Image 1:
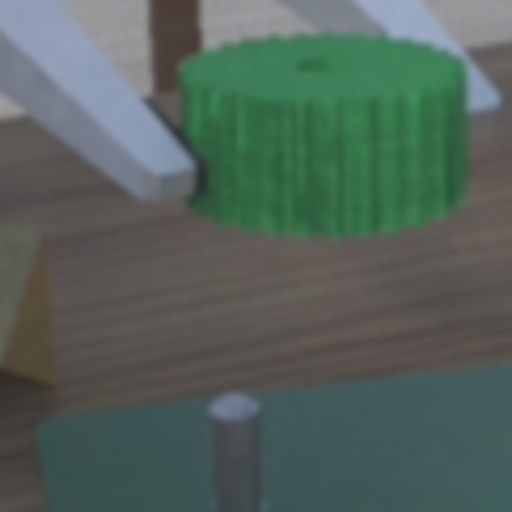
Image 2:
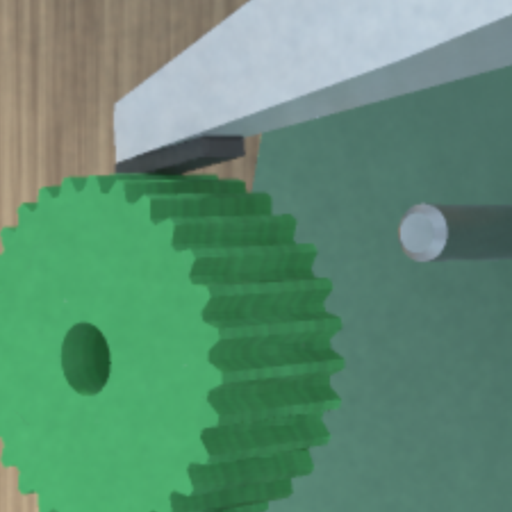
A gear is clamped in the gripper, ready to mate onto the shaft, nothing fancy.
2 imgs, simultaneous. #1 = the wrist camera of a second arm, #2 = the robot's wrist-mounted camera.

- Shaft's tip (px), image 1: (233, 401)
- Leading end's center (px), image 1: (324, 191)
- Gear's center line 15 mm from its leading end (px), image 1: (323, 84)
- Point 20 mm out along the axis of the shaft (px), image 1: (227, 265)
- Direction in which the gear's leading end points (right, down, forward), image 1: [0.01, 0.96, 0.27]
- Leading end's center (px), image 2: (205, 347)
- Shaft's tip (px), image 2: (416, 232)
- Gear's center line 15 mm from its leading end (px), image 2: (104, 357)
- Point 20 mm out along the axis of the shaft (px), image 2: (304, 233)
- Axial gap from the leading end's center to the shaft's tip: 30 mm
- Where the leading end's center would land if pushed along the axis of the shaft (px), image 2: (378, 335)
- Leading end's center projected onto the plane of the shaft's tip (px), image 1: (331, 397)

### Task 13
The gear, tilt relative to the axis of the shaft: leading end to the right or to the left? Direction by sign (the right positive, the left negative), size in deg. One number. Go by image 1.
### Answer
-1.2

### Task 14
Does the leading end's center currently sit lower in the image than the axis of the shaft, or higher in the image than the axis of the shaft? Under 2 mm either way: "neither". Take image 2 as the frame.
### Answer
Lower

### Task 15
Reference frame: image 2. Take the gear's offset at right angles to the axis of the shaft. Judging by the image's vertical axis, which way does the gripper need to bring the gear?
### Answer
Up
